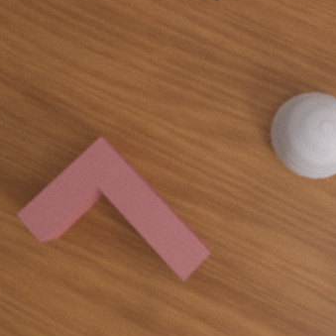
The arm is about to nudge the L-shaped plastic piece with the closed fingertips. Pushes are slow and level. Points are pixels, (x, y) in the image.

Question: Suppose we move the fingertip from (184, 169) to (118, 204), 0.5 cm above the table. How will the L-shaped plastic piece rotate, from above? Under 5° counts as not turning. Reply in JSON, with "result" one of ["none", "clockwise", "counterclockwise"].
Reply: {"result": "none"}

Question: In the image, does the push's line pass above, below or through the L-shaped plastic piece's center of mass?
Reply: Through it

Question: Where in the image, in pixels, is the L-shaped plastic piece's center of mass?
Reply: (119, 204)
